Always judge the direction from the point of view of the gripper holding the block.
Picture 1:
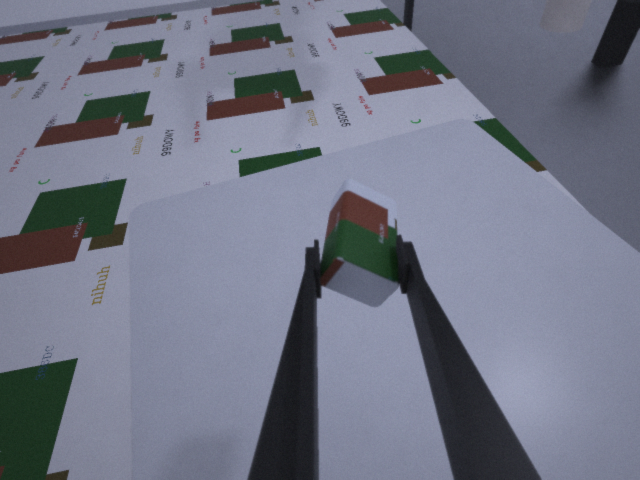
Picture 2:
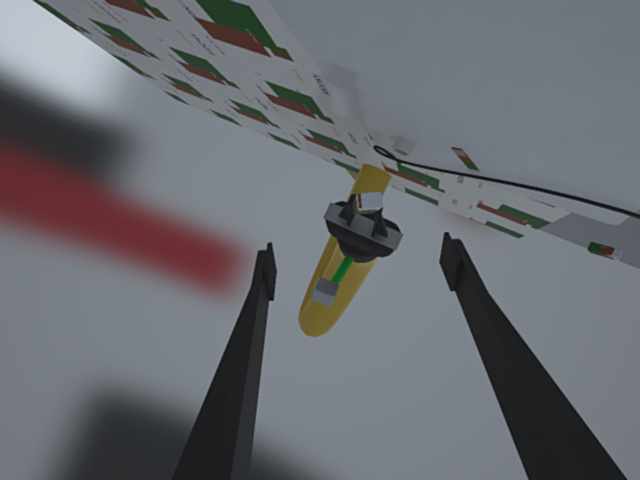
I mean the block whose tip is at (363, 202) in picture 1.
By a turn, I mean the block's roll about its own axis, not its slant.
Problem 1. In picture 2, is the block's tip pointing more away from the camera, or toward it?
Toward
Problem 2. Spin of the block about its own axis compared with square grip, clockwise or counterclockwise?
Clockwise
